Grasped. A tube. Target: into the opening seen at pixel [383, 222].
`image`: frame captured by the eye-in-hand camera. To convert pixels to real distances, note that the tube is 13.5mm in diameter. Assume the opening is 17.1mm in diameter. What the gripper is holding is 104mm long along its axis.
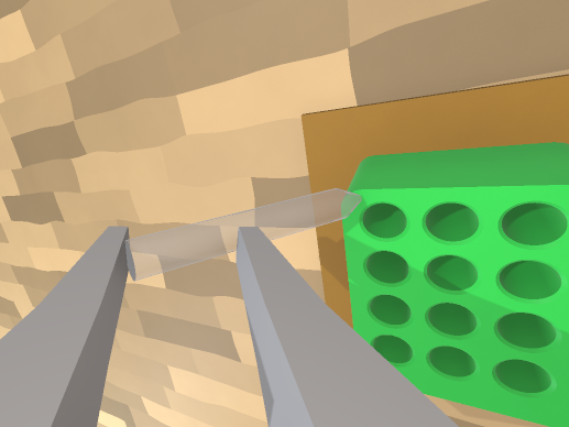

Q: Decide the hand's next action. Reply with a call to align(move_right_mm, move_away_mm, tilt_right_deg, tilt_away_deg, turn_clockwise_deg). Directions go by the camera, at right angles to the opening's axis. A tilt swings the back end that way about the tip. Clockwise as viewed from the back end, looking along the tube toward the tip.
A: align(12.0, 8.9, 33, -1, 0)
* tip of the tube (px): (358, 198)
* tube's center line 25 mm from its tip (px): (315, 210)
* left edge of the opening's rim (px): (362, 216)
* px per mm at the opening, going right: 2.6
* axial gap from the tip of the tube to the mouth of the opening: 1.1 mm
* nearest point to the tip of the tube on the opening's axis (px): (383, 223)
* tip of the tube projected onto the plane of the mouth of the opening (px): (358, 197)
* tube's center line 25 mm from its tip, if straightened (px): (349, 222)
